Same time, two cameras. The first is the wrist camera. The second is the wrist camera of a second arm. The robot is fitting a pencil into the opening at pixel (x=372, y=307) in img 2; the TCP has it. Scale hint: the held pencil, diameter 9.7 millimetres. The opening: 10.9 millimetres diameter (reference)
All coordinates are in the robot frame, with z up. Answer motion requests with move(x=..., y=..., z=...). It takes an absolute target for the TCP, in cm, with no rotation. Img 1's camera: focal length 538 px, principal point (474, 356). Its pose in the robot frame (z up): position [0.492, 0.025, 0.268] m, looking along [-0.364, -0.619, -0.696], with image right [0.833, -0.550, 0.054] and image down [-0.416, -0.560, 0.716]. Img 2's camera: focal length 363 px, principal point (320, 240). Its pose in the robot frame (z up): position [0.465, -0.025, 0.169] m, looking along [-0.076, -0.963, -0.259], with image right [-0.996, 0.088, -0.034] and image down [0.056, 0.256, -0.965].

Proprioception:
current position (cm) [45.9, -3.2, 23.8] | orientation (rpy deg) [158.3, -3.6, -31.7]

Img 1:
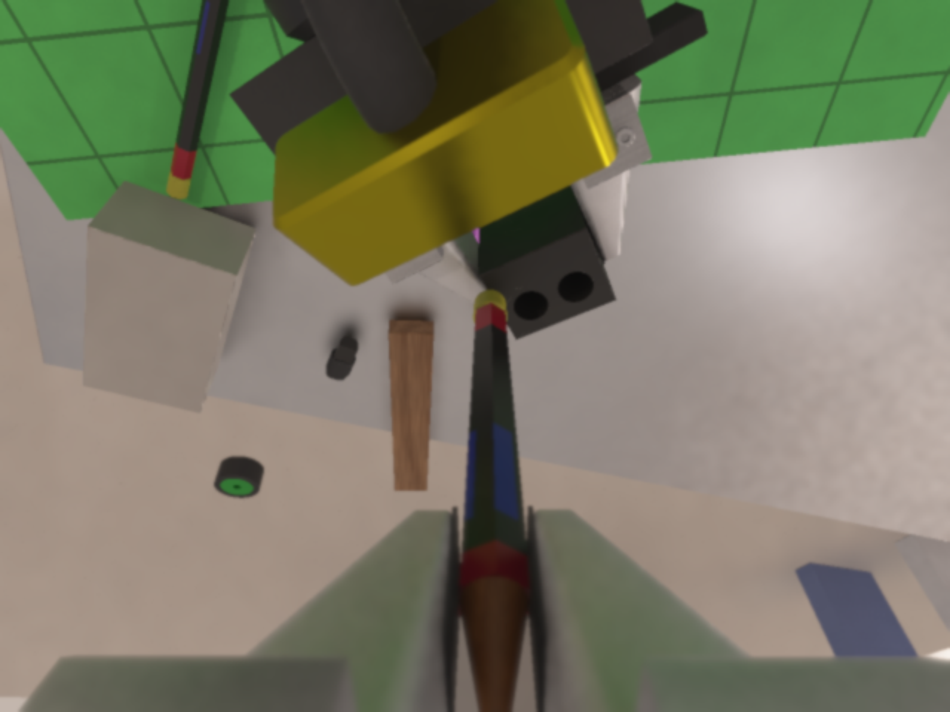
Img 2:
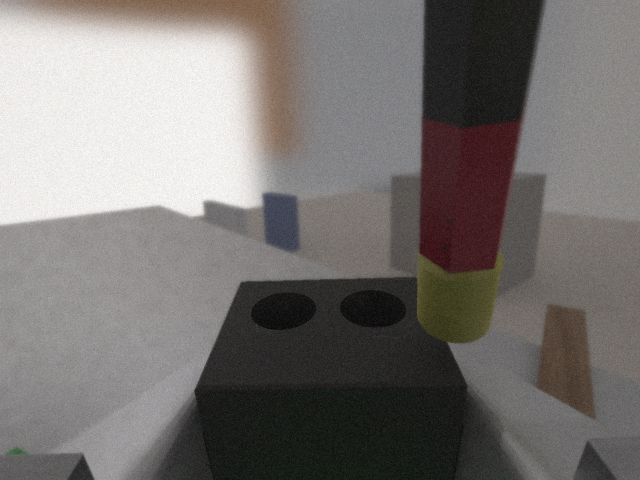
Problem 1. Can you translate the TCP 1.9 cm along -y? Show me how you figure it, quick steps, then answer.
Now at [45.9, -3.2, 23.8]
Move by [0.0, -1.9, 0.0]
x: 45.9 + 0.0 = 45.9
y: -3.2 - 1.9 = -5.1
z: 23.8 + 0.0 = 23.8
Answer: move(x=45.9, y=-5.1, z=23.8)
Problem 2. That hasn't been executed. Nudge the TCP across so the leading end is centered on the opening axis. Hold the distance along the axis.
move(x=46.8, y=-4.1, z=23.9)
